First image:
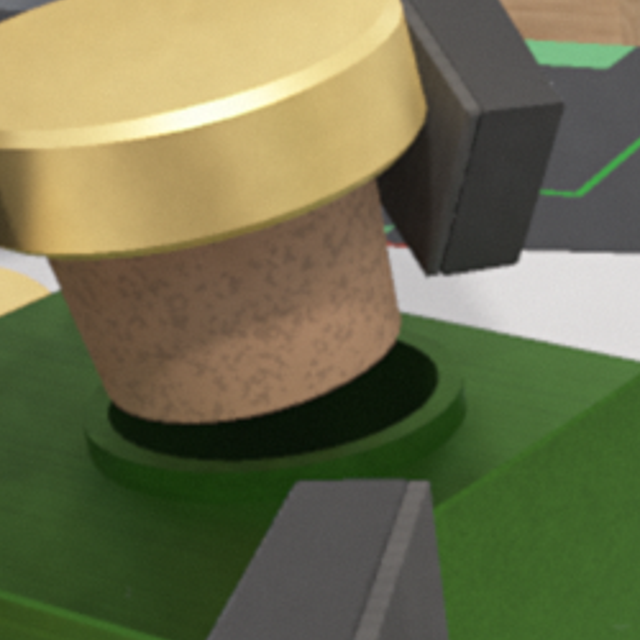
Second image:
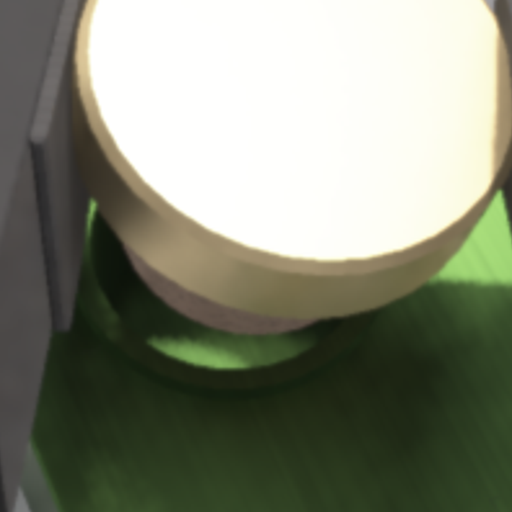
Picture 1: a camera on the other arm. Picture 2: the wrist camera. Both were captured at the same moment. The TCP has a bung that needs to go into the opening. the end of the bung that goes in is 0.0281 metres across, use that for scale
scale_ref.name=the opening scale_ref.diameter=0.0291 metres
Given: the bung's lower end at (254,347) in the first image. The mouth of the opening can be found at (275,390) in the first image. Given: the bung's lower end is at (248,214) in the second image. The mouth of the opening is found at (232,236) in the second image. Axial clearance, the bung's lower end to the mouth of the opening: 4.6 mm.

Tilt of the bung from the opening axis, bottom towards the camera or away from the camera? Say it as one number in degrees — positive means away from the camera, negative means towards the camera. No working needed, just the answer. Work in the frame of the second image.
-1

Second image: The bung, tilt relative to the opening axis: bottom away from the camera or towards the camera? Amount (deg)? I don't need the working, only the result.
Towards, 1 deg

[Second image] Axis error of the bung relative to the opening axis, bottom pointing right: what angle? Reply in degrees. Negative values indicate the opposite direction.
-7
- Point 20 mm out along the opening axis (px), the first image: (238,175)
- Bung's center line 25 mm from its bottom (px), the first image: (169,76)
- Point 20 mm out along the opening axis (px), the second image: (243,138)
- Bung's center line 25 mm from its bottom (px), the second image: (300,82)
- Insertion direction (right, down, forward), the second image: [-0.11, 0.53, 0.84]
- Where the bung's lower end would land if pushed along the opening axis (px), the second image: (245,234)
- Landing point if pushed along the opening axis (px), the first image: (262,395)
